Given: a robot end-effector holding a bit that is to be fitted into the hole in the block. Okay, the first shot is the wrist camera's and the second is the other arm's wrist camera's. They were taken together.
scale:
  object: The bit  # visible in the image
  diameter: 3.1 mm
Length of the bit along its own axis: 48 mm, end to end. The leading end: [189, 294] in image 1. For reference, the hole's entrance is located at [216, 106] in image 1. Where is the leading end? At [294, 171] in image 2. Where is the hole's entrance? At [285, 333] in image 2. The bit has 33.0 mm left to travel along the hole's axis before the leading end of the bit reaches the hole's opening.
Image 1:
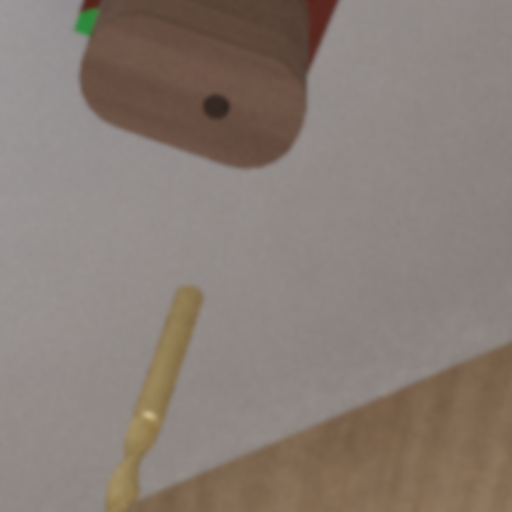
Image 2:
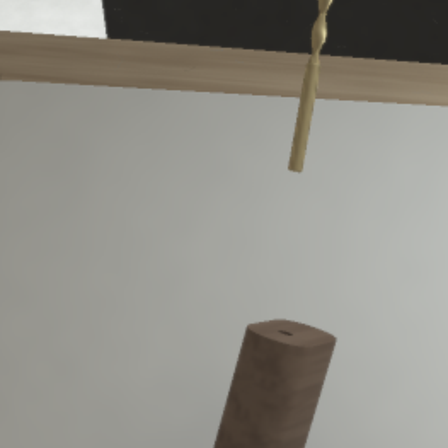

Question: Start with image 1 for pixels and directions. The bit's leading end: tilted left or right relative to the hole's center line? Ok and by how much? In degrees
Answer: Right, 6 deg
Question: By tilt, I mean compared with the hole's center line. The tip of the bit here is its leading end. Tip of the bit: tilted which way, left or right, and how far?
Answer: 6° to the right
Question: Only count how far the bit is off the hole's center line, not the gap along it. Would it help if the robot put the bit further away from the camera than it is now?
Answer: No
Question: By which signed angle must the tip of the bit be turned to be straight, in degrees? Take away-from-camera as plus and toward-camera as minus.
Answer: +7°
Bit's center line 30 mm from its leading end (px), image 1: [125, 483]
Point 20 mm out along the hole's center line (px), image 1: [205, 179]
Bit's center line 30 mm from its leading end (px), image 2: [321, 22]
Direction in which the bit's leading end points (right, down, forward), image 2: [-0.18, 0.97, 0.16]
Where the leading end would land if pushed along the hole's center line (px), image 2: [253, 322]
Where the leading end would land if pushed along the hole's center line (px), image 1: [208, 161]
